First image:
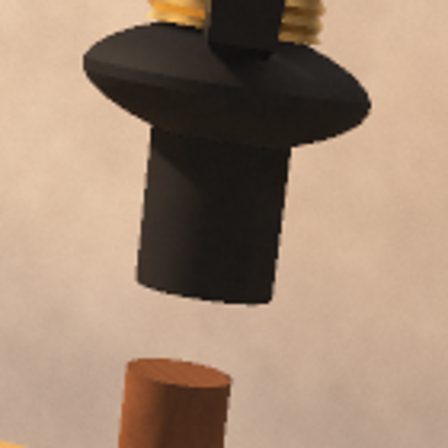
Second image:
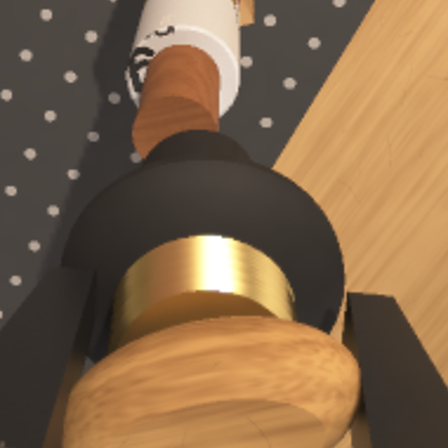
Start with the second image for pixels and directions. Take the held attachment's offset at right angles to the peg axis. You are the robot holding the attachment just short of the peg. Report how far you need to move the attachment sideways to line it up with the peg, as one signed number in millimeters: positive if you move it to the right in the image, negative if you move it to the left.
-4.5 mm

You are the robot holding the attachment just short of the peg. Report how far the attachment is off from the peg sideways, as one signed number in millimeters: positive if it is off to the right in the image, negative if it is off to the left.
+4.5 mm

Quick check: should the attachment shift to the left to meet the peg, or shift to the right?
It should shift to the left.

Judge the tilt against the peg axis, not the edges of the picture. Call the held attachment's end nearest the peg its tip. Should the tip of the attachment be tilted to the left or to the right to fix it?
The tip should be tilted to the right.

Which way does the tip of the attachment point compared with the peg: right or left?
Left

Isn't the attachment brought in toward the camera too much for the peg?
No

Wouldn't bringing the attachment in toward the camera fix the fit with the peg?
Yes

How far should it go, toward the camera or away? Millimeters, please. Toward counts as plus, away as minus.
+2.4 mm
